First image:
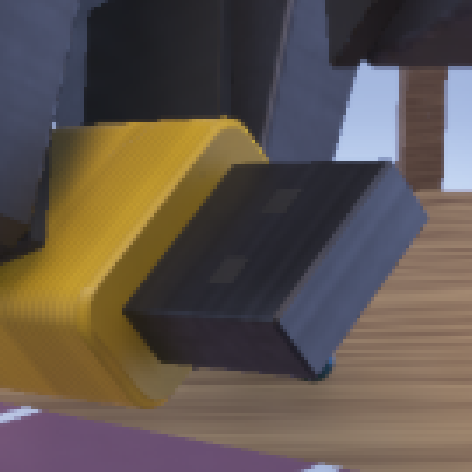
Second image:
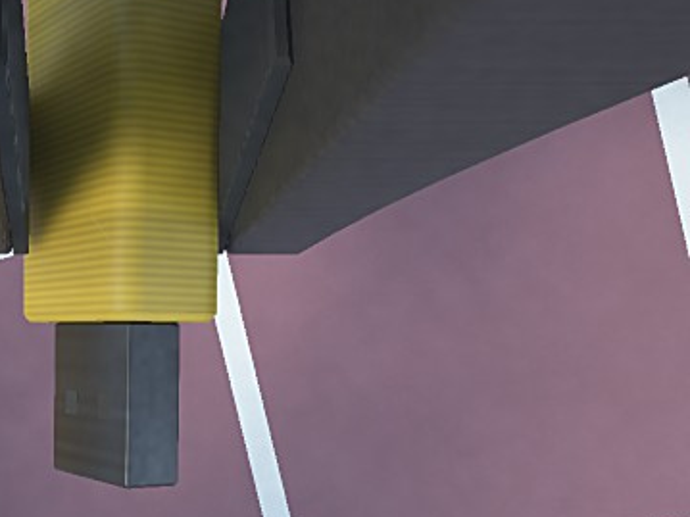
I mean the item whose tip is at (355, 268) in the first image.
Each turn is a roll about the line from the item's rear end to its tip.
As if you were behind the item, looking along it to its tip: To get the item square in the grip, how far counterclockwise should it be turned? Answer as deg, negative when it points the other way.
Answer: -27.4

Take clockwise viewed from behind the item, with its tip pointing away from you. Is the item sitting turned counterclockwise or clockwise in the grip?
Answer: counterclockwise
